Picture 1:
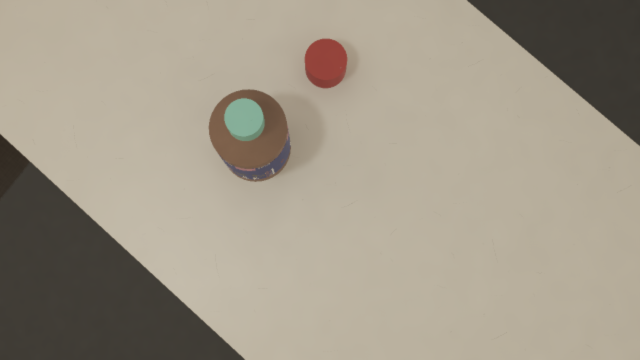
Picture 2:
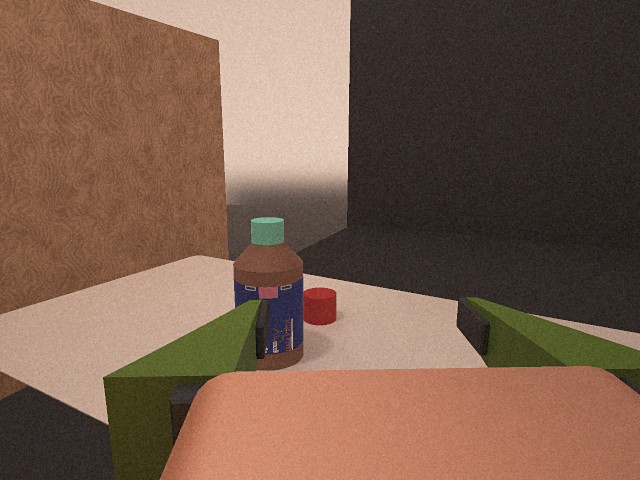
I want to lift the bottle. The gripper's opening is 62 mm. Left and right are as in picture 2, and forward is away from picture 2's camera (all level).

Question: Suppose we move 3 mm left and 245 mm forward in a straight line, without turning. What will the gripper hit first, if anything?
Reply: Nothing
